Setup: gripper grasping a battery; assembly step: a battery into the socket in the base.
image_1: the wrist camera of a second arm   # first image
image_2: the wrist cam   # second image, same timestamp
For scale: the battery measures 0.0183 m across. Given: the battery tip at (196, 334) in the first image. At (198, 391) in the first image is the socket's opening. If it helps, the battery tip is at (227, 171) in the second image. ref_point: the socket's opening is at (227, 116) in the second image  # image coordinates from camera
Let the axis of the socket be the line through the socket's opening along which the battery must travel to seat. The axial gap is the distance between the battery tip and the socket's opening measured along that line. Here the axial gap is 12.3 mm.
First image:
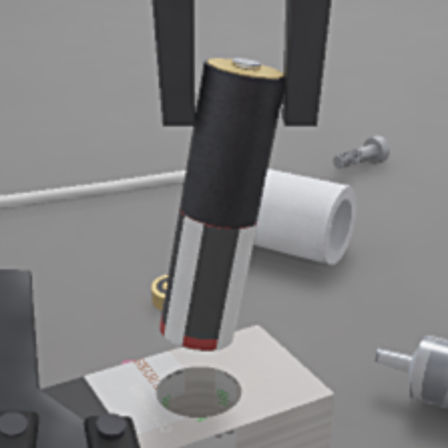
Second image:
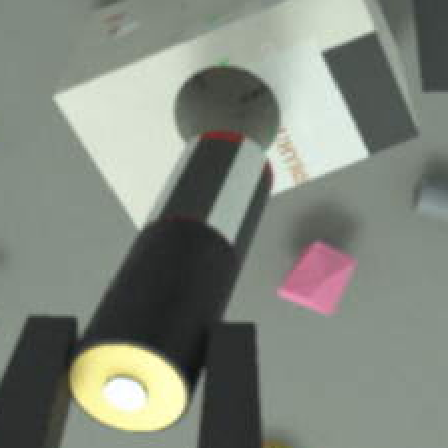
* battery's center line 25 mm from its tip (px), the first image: (213, 239)
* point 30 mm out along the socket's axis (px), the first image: (197, 283)
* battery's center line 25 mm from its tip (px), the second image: (195, 241)
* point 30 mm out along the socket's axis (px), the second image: (220, 180)
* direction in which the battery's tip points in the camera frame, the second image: [0.03, -0.61, 0.79]
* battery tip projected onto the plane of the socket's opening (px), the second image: (230, 146)
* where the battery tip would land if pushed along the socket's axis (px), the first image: (196, 375)
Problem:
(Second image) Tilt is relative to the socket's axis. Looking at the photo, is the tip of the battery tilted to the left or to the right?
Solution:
To the right.
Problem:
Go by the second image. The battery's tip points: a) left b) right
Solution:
b
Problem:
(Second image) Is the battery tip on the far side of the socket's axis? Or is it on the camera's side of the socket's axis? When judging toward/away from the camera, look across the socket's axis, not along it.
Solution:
far side
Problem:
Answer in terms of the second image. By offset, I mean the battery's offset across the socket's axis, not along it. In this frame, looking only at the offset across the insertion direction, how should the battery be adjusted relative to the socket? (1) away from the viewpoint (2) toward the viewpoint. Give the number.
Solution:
2
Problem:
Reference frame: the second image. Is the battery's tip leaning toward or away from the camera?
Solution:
It's leaning toward the camera.
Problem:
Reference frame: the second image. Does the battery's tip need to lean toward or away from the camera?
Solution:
It needs to lean away from the camera.
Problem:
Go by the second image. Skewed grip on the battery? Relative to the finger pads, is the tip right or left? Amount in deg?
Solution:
10 degrees right
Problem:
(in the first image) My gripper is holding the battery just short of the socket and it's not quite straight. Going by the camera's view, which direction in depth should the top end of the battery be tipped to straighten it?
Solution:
Toward the camera
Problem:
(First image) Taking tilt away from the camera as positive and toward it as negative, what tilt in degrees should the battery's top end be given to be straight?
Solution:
-5°
